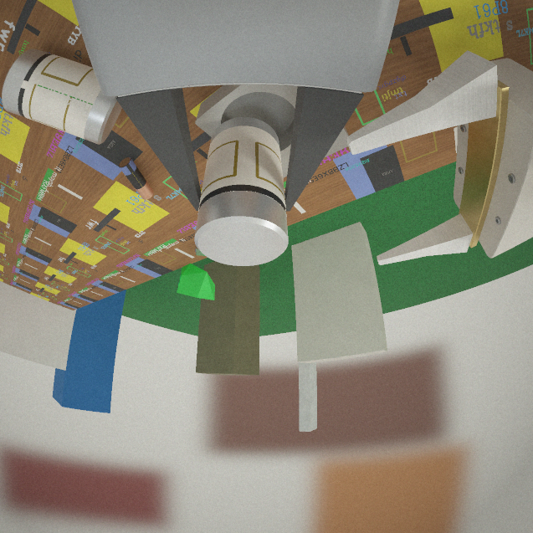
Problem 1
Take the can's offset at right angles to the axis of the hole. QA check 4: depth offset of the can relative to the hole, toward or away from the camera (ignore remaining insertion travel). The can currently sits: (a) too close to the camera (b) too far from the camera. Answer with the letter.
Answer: b

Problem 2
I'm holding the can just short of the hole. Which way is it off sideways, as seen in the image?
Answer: Left.

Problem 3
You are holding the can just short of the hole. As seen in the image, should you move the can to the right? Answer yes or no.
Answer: Yes
